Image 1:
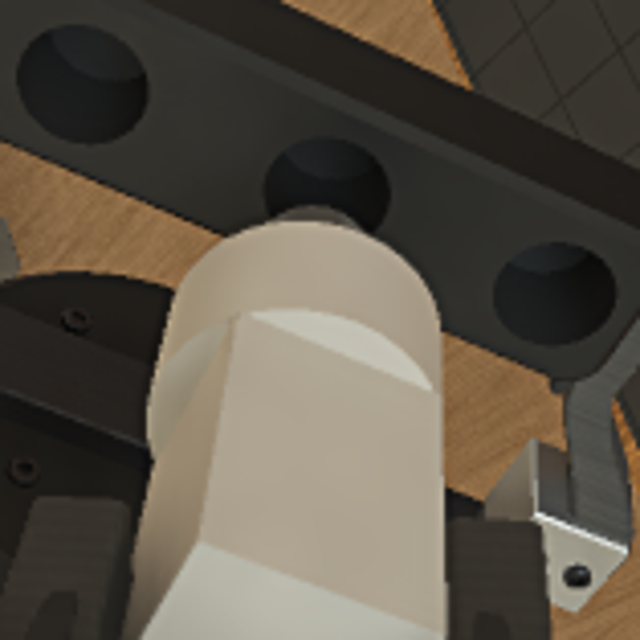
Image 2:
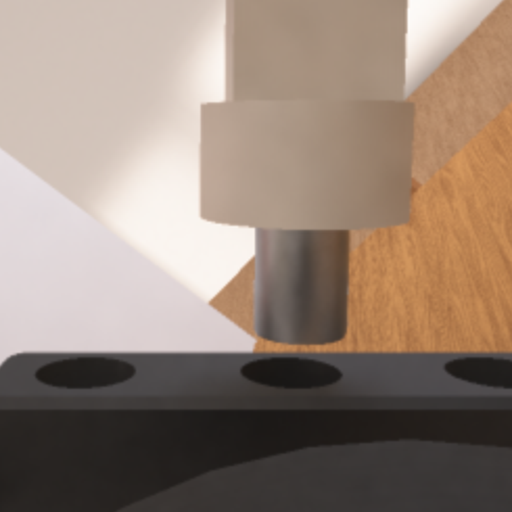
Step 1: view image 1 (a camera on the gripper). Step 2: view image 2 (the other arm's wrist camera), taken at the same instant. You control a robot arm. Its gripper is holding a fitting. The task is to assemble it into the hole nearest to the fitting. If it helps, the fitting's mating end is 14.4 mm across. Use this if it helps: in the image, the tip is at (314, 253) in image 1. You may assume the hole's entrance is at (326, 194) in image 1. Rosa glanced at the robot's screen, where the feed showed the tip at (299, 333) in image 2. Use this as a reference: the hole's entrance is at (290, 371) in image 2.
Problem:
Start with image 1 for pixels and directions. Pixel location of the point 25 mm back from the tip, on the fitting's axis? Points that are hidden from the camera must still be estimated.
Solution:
(300, 374)
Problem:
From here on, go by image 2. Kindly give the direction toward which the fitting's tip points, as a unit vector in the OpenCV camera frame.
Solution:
[0.00, 0.99, 0.14]
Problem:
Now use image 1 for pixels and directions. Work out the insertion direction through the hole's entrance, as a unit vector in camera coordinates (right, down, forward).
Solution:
[0.03, -0.52, 0.85]
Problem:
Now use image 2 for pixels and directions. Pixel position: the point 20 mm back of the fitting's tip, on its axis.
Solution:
(302, 205)
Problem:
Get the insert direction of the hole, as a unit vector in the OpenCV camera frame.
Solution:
[0.00, 0.99, 0.14]
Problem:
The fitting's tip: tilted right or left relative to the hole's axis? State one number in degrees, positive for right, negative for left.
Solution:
0
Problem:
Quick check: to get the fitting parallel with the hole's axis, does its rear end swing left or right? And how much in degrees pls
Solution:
0 degrees
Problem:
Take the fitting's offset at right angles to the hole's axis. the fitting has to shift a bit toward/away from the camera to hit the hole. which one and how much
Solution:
away, 4.0 mm
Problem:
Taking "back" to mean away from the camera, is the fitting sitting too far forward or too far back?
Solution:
too far forward
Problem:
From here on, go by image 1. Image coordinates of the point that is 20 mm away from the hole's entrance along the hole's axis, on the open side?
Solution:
(317, 281)
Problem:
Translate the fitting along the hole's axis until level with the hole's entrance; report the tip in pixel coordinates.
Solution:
(318, 221)
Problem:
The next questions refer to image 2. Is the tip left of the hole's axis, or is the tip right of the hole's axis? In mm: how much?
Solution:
1.3 mm right
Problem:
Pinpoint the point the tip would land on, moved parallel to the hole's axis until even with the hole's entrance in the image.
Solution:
(298, 380)
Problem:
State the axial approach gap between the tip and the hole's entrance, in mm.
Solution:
7.6
